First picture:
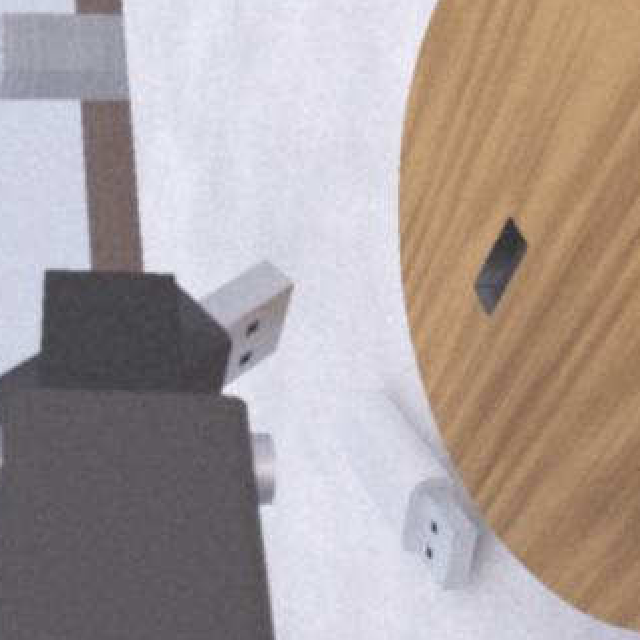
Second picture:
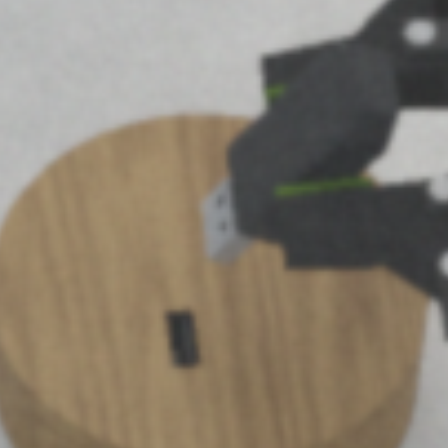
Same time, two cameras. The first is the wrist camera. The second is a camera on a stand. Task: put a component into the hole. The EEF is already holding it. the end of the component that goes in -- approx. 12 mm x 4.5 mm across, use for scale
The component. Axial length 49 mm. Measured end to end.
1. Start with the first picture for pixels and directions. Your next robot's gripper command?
Tilt the component's back end 26° up in the image and 17° away from the camera, pivoting on its tip. Shift the component 3.6 mm up in the image and 3.0 mm away from the camera. Then slide it straight in.
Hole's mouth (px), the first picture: x=499, y=267
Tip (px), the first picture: x=272, y=305
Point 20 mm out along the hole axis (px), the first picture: x=339, y=271
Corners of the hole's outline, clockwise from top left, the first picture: x=509, y=213, x=528, y=246, x=489, y=319, x=472, y=286
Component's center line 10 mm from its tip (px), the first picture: x=205, y=348
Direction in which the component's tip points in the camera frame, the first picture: [0.79, -0.39, 0.48]
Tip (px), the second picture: x=215, y=234
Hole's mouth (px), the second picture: x=182, y=338
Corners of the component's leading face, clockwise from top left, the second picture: x=200, y=201, x=222, y=208, x=229, y=266, x=207, y=260
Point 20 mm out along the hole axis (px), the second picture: x=186, y=269
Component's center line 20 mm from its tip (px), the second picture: x=279, y=172
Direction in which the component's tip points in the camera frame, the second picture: [-0.51, 0.54, 0.67]
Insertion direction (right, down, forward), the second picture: [0.00, 0.65, 0.76]
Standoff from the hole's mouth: 29.3 mm
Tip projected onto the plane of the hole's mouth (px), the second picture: x=209, y=337
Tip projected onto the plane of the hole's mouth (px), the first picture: x=515, y=297
